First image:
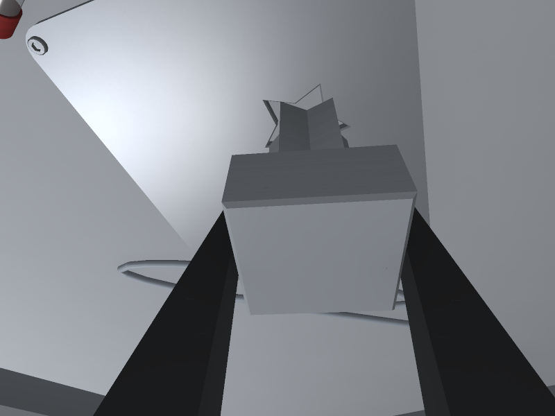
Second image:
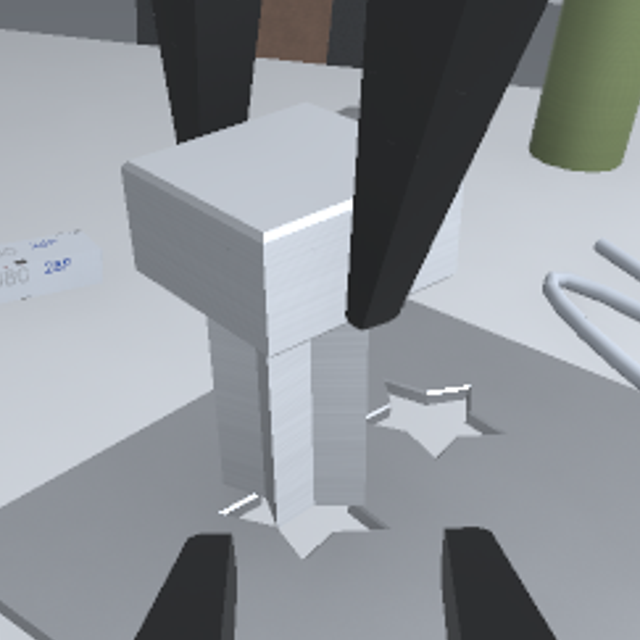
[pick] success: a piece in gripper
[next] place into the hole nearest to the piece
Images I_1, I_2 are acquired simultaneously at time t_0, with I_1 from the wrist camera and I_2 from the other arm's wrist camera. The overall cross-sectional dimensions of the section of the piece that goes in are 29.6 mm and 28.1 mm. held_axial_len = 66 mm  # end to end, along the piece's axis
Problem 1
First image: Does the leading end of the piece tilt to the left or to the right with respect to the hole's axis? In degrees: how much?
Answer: 2° left
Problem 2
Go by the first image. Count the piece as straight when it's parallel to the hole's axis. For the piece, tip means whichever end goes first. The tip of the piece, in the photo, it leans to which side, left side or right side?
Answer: left
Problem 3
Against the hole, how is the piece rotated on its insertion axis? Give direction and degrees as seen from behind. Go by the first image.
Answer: Clockwise 14°
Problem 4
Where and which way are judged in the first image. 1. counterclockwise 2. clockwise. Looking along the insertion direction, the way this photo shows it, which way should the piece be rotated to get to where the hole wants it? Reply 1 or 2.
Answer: 1
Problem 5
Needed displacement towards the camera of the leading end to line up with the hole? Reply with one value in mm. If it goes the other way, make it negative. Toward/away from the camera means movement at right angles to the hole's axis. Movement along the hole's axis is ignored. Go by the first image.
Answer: -0.8
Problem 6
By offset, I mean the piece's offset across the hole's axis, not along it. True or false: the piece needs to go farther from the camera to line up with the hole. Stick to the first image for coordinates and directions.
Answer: True
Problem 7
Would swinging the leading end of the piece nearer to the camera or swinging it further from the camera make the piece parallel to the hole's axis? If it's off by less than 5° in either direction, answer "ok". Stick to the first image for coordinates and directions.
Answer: nearer
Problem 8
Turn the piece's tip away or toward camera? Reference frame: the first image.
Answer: toward
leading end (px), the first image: (307, 131)
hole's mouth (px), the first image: (302, 125)
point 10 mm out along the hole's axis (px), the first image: (302, 141)
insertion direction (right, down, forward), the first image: [0.06, -0.73, 0.69]
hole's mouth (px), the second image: (305, 503)
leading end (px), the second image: (299, 480)
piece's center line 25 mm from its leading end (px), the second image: (295, 376)
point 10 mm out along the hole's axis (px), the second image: (310, 464)
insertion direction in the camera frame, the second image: [-0.05, 0.76, 0.64]
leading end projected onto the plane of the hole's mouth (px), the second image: (296, 500)
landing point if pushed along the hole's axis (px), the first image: (307, 123)
